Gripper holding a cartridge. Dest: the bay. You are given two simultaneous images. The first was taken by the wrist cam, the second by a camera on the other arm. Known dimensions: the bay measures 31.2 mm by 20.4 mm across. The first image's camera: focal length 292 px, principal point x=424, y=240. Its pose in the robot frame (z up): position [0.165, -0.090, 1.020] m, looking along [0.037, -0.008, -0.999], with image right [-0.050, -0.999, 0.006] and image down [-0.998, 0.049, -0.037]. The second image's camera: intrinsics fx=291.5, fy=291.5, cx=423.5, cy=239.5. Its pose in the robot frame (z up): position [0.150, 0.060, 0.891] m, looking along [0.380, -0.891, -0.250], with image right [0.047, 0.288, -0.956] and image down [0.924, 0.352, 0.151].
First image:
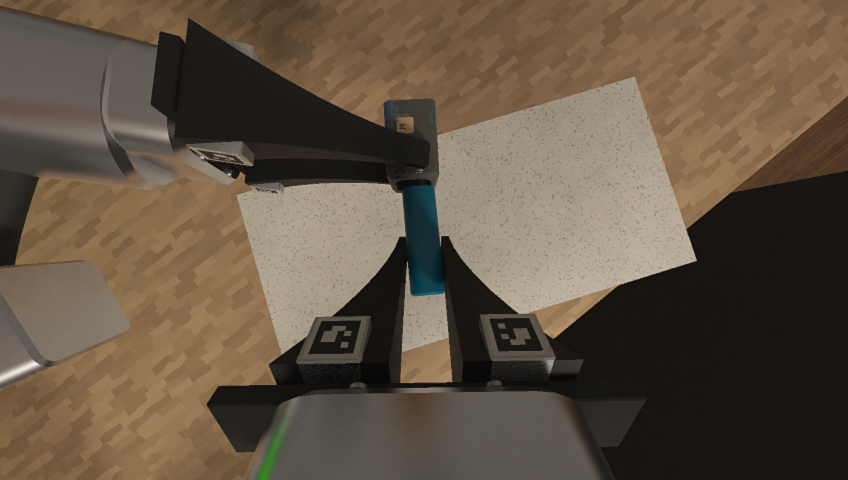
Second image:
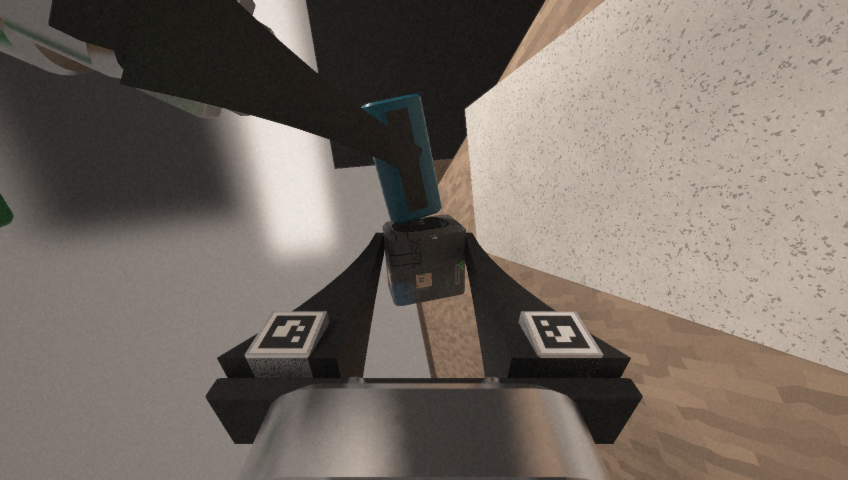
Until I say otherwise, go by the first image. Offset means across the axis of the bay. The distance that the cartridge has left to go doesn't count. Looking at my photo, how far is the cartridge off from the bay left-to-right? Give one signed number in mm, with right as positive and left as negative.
+2.6 mm

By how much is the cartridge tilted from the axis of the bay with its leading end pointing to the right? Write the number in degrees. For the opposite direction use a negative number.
-2.3

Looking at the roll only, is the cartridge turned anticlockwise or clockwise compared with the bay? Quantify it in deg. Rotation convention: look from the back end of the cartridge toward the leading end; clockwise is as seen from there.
1.6° anticlockwise

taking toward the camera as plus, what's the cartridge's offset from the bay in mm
+1.5 mm

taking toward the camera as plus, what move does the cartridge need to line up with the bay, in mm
-1.5 mm

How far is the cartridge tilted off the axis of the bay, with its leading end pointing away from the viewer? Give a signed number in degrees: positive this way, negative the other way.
9.5

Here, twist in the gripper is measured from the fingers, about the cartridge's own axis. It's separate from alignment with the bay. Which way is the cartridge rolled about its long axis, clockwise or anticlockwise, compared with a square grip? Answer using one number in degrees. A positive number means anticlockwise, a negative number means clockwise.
0.7
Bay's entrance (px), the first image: x=413, y=185
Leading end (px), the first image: x=418, y=193
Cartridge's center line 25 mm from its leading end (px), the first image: x=422, y=235
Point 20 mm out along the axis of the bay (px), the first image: x=415, y=219
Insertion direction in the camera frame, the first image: [-0.05, -1.00, 0.03]
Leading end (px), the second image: x=416, y=214
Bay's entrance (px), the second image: x=420, y=224
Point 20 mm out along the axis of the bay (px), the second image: x=418, y=188
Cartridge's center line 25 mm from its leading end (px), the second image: x=405, y=169
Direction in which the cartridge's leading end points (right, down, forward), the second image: [0.21, 0.90, 0.38]
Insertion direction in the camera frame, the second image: [0.04, 0.93, 0.38]
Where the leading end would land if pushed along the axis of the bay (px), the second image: x=416, y=223
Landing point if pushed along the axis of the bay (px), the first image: x=418, y=184

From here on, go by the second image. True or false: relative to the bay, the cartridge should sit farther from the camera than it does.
False
